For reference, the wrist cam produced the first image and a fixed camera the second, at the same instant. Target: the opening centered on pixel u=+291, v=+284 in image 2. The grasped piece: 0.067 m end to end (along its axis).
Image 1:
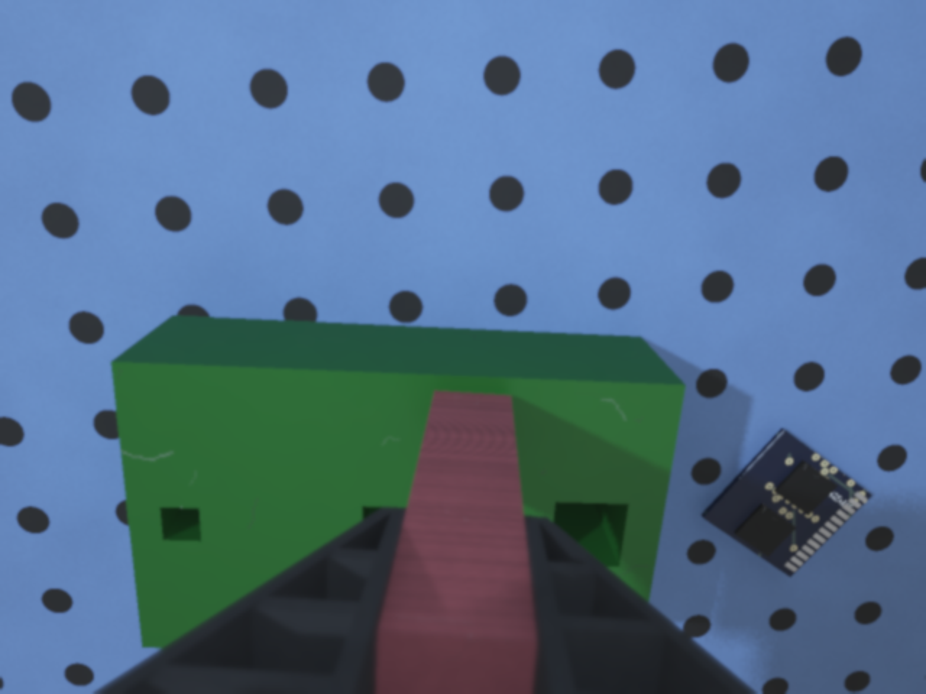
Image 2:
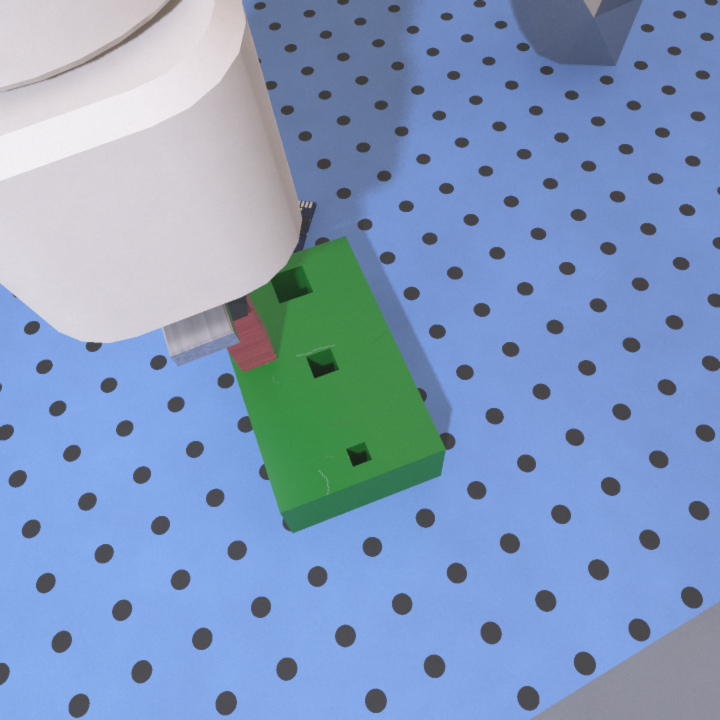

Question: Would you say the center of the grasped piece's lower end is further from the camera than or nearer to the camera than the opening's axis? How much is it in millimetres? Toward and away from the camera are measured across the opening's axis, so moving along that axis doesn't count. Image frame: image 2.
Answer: 25 mm nearer
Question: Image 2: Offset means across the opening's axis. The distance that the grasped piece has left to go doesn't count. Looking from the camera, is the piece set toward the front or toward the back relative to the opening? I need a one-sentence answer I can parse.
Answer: It is set toward the front.
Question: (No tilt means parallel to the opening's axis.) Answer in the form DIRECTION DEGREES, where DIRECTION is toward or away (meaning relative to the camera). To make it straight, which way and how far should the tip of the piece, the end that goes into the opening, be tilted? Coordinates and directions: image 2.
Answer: toward 4.2
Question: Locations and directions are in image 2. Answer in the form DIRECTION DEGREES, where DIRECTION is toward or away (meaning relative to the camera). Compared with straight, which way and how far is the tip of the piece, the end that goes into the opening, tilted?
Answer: away 4.2
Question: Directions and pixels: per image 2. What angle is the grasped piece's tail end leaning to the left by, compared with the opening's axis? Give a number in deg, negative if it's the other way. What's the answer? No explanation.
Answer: 3.5
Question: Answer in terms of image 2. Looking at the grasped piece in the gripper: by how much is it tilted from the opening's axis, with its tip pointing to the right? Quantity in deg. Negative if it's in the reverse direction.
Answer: 3.5
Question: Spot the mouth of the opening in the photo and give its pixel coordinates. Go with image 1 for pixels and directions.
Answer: (588, 535)
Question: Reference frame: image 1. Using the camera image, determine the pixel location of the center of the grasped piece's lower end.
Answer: (470, 428)
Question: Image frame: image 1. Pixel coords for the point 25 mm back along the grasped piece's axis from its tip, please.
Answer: (466, 490)
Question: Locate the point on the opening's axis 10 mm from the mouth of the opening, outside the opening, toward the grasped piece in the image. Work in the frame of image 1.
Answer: (599, 566)
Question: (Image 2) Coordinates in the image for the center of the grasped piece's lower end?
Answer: (254, 350)
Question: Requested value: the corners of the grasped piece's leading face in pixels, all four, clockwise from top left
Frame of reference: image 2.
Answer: (232, 341), (266, 329), (277, 359), (243, 372)
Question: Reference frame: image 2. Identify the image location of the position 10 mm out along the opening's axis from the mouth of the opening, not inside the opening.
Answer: (287, 269)
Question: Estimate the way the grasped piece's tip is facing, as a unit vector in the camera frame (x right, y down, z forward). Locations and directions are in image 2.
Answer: [0.09, 0.38, 0.92]
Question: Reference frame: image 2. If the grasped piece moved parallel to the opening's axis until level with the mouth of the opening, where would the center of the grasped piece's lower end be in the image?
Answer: (255, 351)
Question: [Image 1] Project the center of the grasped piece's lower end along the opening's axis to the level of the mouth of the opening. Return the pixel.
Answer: (470, 426)
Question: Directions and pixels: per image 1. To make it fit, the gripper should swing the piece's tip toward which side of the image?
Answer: Left
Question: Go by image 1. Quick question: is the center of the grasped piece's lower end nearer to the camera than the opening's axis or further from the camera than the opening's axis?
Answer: Nearer
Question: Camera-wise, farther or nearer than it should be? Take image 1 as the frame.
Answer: Nearer
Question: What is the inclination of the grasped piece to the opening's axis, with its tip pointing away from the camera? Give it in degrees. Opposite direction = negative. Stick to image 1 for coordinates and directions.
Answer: 4.7
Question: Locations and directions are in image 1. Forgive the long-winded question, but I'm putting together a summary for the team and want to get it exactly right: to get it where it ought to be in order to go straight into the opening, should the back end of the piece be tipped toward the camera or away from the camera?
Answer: Away
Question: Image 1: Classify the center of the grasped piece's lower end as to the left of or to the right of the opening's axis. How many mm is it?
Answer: 16 mm left
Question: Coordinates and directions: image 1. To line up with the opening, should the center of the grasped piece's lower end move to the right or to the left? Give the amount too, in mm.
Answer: 16 mm right
